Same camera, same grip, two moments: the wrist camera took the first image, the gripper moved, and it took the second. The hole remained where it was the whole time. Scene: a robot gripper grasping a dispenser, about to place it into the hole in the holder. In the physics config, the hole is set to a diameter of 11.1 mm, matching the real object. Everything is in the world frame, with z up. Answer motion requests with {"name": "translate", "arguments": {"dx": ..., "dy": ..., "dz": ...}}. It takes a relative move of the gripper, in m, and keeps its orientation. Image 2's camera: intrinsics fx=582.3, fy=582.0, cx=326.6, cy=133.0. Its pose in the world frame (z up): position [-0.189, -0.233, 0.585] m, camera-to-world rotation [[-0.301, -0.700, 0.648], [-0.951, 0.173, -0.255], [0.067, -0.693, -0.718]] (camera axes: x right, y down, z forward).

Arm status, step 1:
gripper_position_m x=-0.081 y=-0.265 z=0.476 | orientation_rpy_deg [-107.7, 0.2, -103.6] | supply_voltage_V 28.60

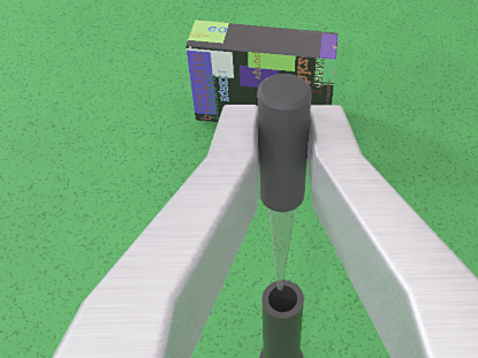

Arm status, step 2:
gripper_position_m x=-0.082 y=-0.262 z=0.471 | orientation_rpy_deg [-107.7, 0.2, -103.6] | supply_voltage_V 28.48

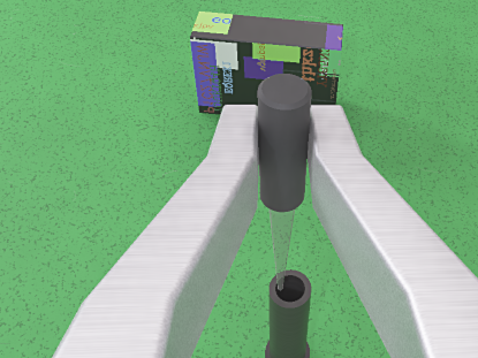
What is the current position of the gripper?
x=-0.082 y=-0.262 z=0.471

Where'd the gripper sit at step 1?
x=-0.081 y=-0.265 z=0.476
